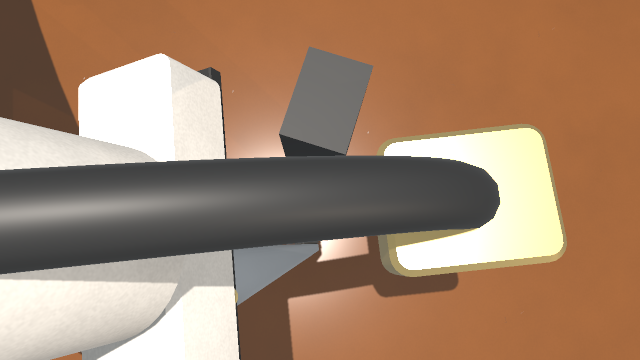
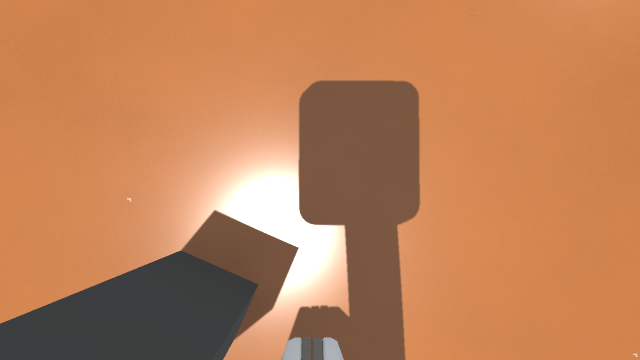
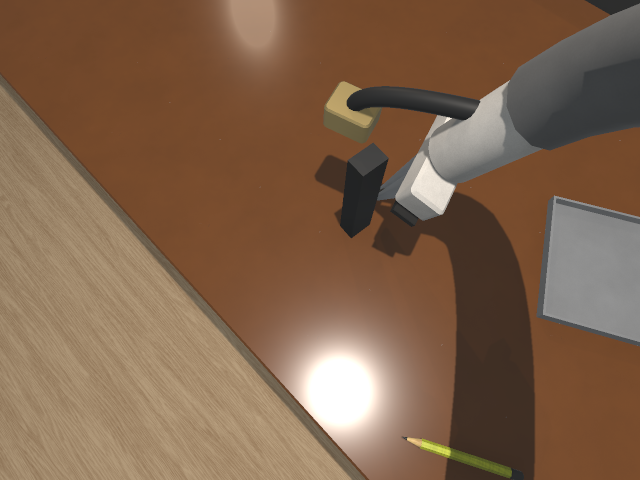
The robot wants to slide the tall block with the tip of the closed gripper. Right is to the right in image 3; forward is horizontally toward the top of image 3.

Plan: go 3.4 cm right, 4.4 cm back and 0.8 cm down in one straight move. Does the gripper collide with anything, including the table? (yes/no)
yes
